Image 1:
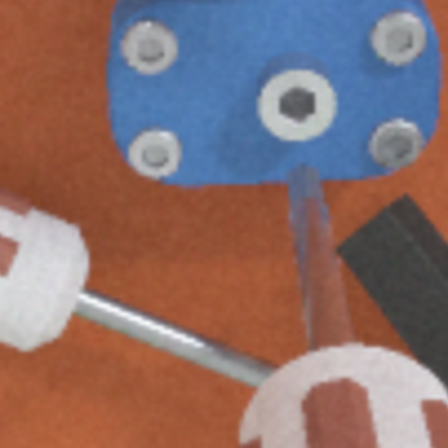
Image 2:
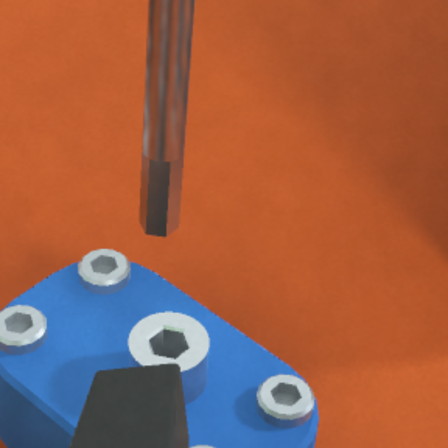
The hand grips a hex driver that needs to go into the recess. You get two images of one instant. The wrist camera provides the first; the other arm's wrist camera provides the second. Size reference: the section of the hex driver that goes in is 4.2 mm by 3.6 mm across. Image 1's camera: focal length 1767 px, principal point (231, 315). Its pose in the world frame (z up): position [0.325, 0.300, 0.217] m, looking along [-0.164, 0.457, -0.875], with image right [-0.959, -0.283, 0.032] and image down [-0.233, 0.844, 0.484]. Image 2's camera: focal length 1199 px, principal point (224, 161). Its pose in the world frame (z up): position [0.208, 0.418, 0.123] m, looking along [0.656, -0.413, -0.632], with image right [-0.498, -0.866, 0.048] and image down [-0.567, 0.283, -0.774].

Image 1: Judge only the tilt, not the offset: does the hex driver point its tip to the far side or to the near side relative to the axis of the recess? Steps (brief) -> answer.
If it were straight, the hex driver would be seen about 25° from end-on
It's seen about 22° from end-on
Its rear end leans 25 - 22 = 3° to the near side, so its tip points to the far side
Answer: Far side
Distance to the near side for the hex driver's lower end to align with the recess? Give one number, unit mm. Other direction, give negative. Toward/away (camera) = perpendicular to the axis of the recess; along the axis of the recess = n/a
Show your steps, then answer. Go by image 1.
Image 1: tip at (302, 179), recess at (297, 105)
Image 2: tip at (158, 226), recess at (169, 341)
Let g be the gap along the axis, d the offset away from image 1's camera, and s the offset to the right in image 1
s ≈ -0.8 mm
In image 1 it looks 8.2 mm out along the axis: 0.38 g + 0.92 d = 8.2
In image 2 it looks 11.8 mm out along the axis: 0.67 g - 0.61 d - 0.42 s = 11.8
Solving: g = 18.3 mm, d = 1.3 mm
Answer: 1.3
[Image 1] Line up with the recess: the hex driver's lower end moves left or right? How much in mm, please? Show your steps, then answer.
Tip at (302, 179), recess at (297, 105)
Gap along the axis ≈ 18.2 mm
Pushed straight in, it lands at (292, 116)
Its miss has a component of 6.6 px left
Scale that way ≈ 8.39 px/mm
Offset = 6.6 / 8.39 = 0.8 mm
Answer: Right, 0.8 mm
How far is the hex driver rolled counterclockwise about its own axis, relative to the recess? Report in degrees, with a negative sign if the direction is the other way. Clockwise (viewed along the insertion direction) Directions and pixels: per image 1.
4
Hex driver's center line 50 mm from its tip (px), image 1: (341, 398)
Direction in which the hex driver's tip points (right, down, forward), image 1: [-0.03, -0.45, 0.89]
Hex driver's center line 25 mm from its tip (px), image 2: (170, 17)
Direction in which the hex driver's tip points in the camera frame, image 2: [-0.08, 0.79, 0.61]
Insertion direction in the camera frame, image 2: [-0.05, 0.77, 0.63]
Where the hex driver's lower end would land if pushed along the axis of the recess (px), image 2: (156, 345)
